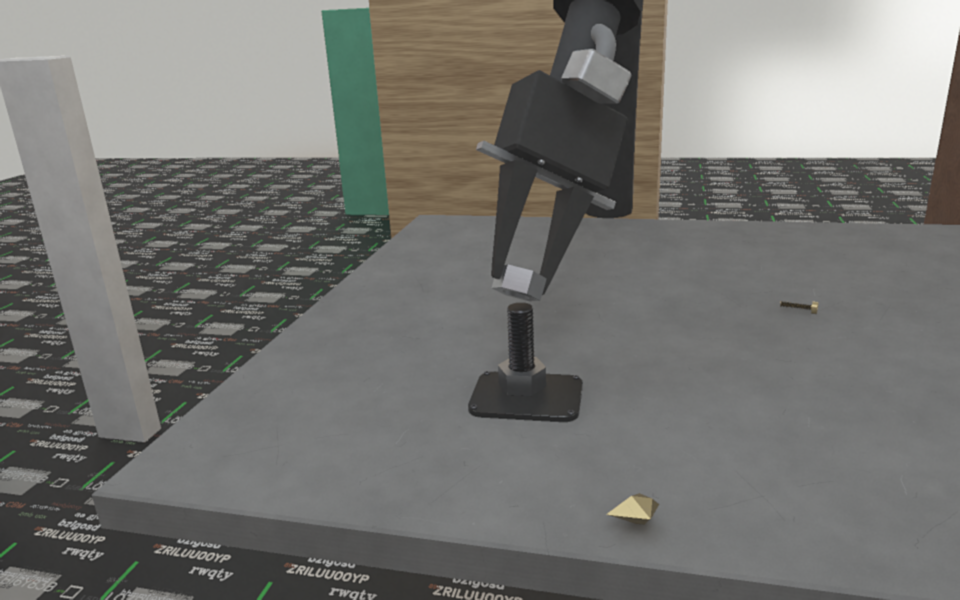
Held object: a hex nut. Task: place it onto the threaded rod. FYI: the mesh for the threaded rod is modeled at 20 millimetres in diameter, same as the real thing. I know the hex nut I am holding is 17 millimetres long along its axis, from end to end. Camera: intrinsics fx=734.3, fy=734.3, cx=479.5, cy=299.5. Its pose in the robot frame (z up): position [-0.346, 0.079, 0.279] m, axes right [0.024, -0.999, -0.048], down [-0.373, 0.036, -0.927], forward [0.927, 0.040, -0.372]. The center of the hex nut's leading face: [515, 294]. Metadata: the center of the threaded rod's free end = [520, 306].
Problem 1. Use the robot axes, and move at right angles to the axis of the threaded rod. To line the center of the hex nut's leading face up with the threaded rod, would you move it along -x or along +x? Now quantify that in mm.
4.4 mm +x
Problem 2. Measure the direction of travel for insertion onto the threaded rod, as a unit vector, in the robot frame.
[0.00, 0.00, -1.00]
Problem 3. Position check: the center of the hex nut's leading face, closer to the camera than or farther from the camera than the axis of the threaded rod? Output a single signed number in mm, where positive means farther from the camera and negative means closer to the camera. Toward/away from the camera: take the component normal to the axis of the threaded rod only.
-4.5
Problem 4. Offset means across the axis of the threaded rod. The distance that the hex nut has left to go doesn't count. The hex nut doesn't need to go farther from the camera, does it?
Yes, it does.
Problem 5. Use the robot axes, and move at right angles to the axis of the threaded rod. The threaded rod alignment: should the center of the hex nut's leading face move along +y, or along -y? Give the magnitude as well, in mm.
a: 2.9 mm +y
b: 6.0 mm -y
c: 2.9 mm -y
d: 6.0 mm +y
c
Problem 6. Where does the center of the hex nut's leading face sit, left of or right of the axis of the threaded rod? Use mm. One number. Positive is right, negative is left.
-2.9
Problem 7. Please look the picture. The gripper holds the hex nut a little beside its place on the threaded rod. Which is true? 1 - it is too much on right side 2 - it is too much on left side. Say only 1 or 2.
2
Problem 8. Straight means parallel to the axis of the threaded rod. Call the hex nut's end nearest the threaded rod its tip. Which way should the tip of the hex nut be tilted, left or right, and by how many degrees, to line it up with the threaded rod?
Right, 17 degrees
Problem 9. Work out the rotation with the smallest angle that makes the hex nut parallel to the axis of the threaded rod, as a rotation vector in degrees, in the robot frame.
[-18, -30, 0]
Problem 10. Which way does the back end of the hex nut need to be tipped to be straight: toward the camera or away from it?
The back end needs to be tipped toward the camera.
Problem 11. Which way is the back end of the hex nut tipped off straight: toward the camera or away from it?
The back end is tipped away from the camera.
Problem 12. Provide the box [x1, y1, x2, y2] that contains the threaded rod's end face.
[507, 302, 532, 311]
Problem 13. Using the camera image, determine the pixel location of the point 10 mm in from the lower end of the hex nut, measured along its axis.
[519, 281]
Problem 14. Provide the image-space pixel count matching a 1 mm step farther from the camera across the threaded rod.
0.5
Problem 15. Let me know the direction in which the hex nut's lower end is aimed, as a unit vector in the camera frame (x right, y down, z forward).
[-0.27, 0.95, -0.13]
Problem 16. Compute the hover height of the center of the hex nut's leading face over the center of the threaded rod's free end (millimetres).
11.7
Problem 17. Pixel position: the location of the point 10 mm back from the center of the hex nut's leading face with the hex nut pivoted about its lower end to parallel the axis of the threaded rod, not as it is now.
[515, 281]
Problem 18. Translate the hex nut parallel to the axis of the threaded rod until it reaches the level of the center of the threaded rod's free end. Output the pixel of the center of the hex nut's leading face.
[516, 309]
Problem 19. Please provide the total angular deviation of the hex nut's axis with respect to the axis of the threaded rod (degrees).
35
